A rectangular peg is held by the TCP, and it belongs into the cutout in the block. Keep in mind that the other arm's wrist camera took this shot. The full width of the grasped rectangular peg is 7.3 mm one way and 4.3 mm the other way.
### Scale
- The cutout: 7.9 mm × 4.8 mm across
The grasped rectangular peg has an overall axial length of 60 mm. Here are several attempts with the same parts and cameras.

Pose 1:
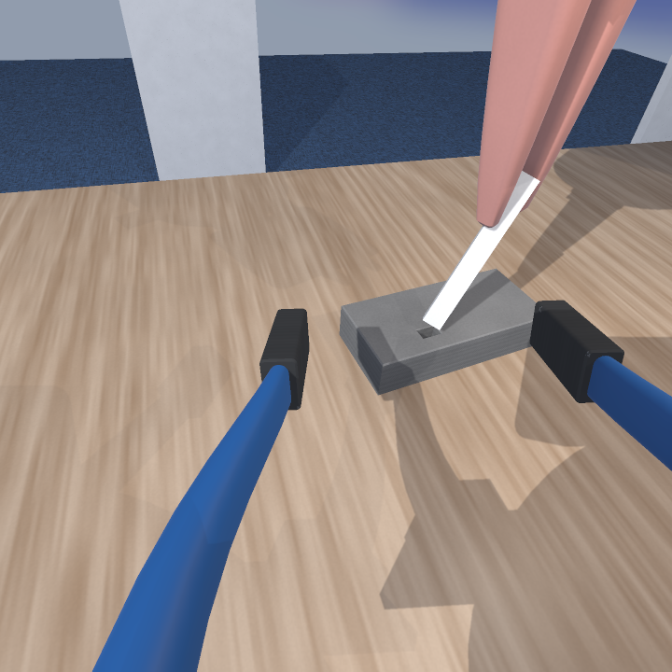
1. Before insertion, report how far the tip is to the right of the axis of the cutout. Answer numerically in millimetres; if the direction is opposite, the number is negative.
0.0
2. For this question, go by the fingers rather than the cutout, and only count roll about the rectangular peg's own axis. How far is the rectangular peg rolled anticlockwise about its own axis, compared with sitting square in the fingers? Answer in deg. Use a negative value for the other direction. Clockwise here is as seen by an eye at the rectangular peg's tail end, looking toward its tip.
29
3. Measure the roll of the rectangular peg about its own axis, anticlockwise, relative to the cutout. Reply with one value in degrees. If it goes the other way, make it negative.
-42
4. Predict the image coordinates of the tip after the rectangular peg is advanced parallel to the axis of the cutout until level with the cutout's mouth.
[429, 331]

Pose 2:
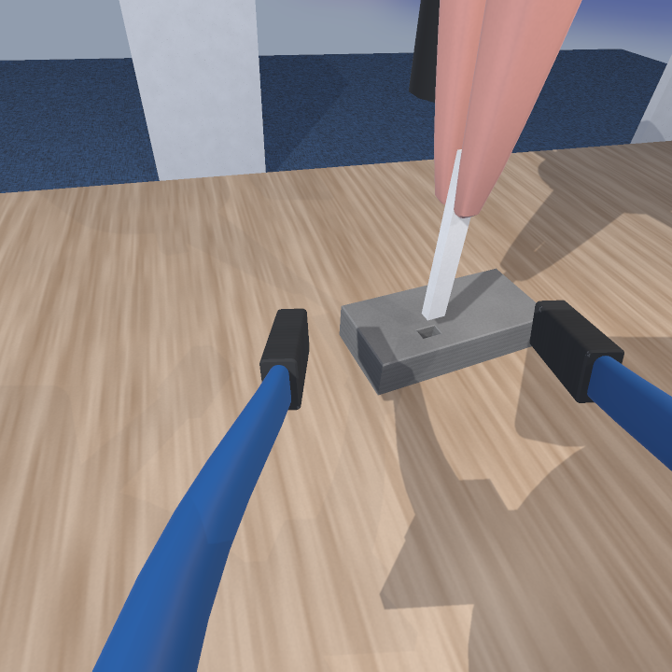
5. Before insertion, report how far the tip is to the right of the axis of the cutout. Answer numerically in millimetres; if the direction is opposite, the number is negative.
0.0
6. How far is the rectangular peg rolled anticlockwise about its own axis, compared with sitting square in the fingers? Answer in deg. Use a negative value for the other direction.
0
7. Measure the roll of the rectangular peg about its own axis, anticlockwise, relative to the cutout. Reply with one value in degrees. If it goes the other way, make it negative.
0
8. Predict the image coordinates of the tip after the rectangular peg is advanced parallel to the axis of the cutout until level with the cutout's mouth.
[429, 331]

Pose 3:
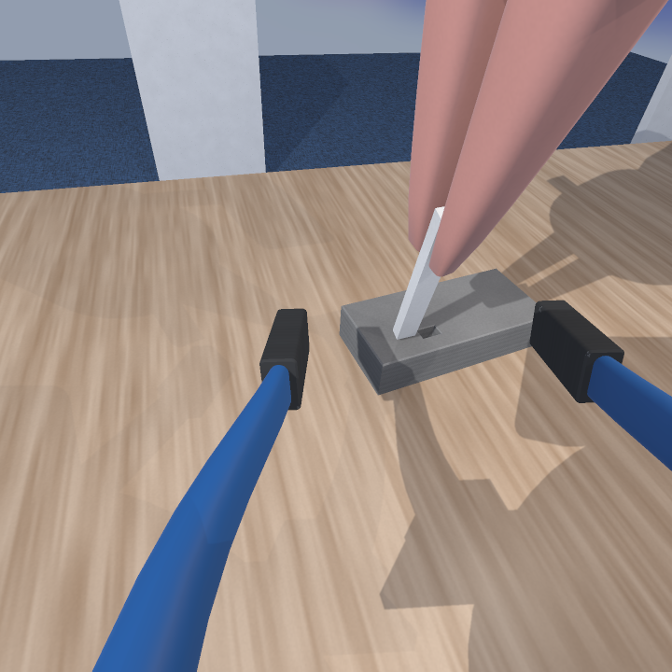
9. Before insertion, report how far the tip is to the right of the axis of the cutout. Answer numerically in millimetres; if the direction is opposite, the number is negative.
-9.0
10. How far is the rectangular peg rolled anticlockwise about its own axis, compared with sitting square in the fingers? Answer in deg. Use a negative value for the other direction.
-10
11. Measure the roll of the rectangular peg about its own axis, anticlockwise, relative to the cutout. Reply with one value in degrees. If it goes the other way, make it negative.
-5
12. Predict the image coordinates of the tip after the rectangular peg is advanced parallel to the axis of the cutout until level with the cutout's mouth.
[402, 338]

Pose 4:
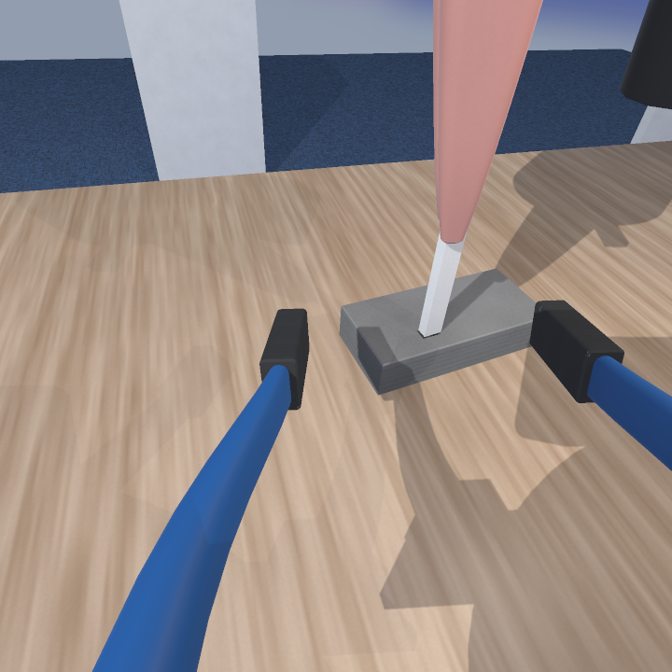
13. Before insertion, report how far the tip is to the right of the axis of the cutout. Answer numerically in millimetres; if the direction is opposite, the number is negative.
0.2
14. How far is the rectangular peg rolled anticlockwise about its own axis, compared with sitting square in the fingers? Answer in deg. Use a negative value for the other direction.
30
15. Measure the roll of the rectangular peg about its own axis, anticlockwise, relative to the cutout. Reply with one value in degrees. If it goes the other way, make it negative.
2
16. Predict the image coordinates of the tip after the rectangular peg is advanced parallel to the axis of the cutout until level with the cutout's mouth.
[429, 331]

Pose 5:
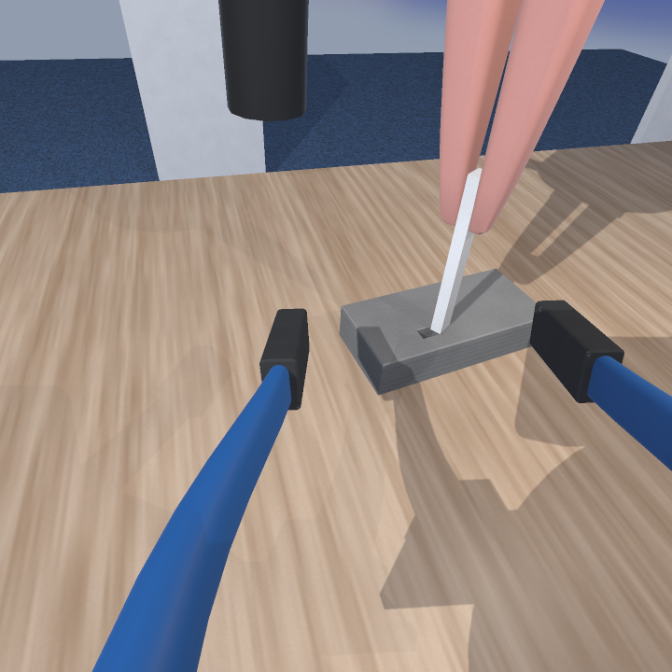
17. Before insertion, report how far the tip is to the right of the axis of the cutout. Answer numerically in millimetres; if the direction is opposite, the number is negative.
3.6
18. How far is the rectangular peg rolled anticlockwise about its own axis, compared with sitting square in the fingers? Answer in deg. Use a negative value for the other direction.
0
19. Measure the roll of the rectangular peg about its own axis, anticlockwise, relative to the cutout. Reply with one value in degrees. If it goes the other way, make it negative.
28
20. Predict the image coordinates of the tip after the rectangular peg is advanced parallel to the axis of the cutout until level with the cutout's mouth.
[439, 327]

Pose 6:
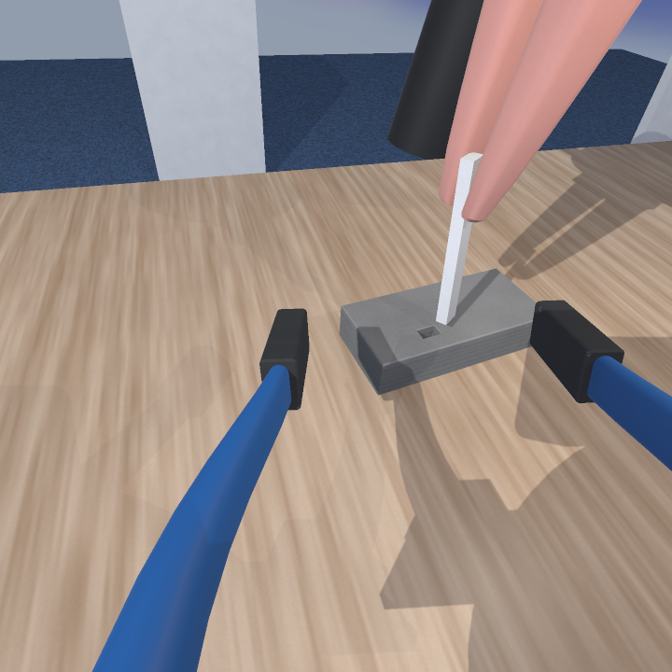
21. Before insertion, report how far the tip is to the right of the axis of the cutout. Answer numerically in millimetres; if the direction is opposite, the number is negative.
4.7
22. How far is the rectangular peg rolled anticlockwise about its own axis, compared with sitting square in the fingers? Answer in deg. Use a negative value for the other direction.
29
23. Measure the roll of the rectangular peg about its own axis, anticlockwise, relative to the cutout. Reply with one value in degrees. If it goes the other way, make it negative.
29
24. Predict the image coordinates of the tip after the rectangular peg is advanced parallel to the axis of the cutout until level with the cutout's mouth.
[442, 327]

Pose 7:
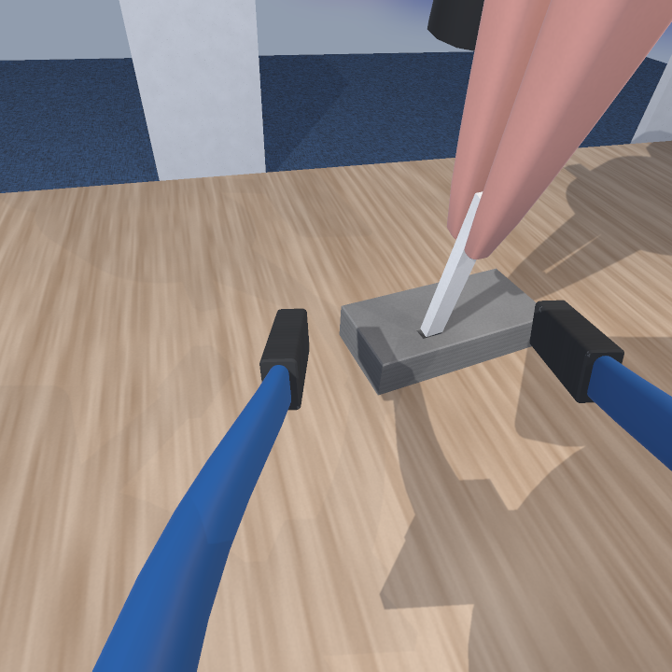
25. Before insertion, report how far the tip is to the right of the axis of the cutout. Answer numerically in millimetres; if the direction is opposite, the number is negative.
0.7
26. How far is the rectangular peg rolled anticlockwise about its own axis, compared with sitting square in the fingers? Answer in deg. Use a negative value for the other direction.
3
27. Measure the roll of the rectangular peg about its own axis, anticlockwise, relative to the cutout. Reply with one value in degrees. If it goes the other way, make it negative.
1
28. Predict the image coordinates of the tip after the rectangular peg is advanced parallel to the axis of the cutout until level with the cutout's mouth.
[430, 333]

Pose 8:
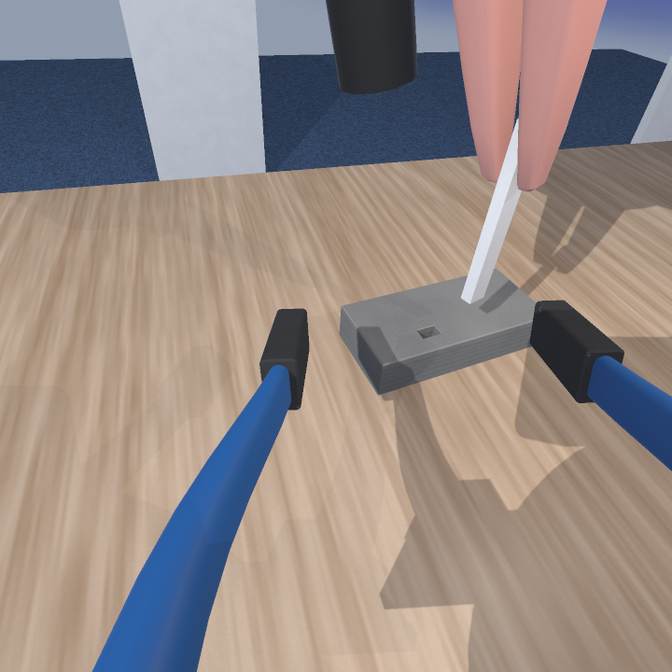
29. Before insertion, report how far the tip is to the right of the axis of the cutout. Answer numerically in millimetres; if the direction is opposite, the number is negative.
11.7
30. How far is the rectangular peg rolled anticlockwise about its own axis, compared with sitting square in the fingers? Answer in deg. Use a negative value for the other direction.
-1
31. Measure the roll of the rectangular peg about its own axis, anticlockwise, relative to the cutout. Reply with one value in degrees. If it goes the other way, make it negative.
13
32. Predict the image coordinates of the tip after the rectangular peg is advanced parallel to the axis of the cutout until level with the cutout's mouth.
[460, 334]
